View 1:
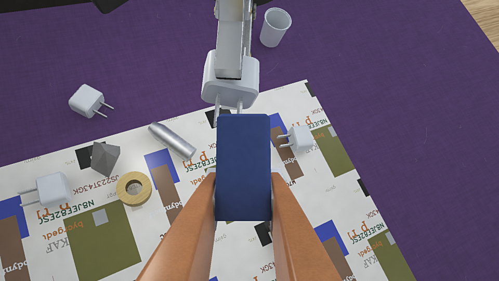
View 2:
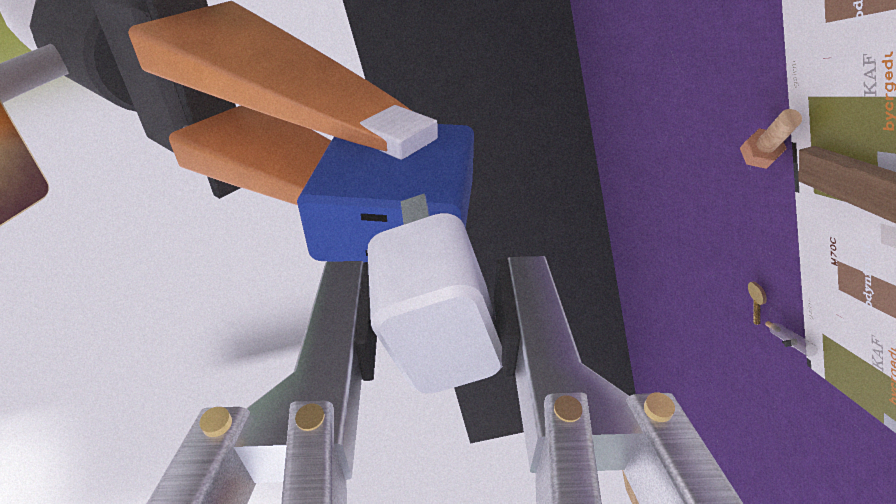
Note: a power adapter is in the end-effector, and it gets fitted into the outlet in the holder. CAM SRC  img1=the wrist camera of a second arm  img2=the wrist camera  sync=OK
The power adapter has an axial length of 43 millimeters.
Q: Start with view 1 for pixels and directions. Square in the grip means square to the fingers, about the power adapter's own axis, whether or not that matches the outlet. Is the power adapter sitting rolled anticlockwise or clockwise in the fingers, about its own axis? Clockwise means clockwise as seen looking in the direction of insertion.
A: Anticlockwise

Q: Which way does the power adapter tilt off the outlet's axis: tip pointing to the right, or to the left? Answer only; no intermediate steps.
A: Left

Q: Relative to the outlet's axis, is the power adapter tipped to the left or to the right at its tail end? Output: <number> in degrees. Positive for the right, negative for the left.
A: 3

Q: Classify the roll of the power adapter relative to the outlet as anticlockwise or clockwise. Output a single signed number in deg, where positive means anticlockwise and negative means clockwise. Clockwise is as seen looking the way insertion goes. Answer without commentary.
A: 17

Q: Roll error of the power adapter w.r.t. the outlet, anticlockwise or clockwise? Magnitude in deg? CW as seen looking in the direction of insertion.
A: 17° anticlockwise

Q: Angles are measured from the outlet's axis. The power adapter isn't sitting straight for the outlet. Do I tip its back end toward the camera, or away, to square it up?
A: Toward

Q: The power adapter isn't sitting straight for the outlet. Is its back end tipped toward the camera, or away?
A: Away

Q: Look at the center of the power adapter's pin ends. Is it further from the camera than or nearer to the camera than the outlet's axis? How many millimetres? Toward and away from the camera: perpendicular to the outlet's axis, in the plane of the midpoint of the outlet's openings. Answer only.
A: 13.6 mm further
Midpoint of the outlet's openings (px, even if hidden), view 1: (243, 124)
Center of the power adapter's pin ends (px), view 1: (227, 126)
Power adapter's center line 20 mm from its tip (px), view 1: (229, 95)
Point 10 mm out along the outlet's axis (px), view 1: (243, 105)
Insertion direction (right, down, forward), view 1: [0.00, 0.98, -0.19]
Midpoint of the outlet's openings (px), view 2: (376, 236)
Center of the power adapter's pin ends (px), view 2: (421, 217)
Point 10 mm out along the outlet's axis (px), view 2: (367, 260)
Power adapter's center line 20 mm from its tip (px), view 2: (430, 270)
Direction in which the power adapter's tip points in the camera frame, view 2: [-0.14, -0.67, 0.73]
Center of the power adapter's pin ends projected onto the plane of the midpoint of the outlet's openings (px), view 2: (422, 213)
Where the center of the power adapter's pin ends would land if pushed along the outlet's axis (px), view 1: (227, 130)
